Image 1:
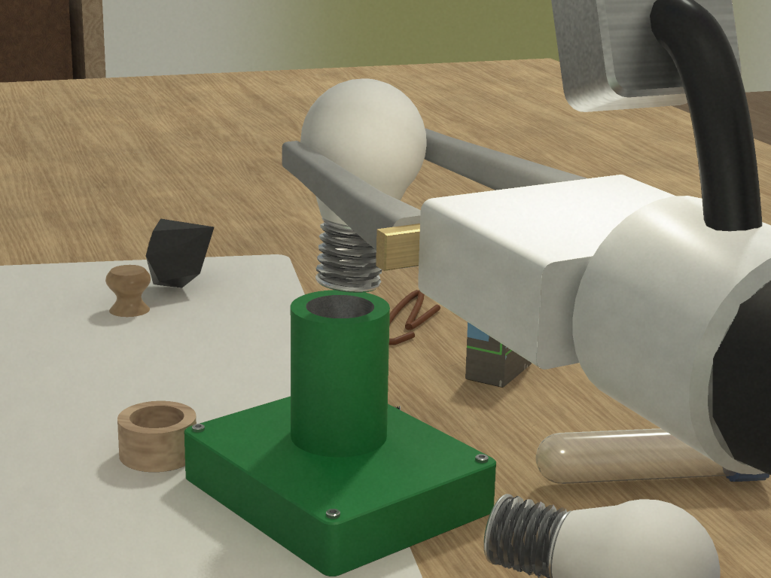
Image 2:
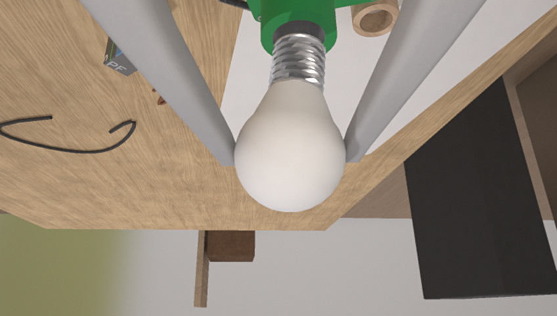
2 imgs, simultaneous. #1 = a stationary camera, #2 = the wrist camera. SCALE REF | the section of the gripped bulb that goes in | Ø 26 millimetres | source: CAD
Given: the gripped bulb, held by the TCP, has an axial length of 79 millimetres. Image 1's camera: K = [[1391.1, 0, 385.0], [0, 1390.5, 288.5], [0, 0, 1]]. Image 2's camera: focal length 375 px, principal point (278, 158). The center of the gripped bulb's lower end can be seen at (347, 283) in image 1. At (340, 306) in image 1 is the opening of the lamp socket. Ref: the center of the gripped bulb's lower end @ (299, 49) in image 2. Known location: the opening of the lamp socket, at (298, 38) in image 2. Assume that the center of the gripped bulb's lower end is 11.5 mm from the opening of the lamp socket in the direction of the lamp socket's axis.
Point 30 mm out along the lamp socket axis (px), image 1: (340, 233)
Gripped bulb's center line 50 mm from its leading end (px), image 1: (361, 156)
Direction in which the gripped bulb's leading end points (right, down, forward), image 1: [-0.12, 0.95, 0.28]
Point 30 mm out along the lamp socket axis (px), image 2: (300, 89)
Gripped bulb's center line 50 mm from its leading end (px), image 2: (290, 144)
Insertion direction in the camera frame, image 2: [-0.01, -0.93, 0.38]
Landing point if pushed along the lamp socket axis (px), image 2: (298, 30)
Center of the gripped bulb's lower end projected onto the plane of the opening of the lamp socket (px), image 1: (347, 311)

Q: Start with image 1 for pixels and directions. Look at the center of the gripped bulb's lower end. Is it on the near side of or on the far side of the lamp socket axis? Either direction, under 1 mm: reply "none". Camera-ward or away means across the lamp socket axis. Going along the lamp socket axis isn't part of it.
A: Near side

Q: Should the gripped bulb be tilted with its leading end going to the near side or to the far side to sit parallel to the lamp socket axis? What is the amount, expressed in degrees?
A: Far side, 3°

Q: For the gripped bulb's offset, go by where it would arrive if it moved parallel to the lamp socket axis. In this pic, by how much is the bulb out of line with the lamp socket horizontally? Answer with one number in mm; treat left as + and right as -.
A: -3 mm

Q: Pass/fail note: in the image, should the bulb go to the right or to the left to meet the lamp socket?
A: To the left

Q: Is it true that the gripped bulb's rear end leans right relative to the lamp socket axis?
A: Yes

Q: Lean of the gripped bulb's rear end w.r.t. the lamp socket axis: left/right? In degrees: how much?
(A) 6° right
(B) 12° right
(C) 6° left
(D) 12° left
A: A
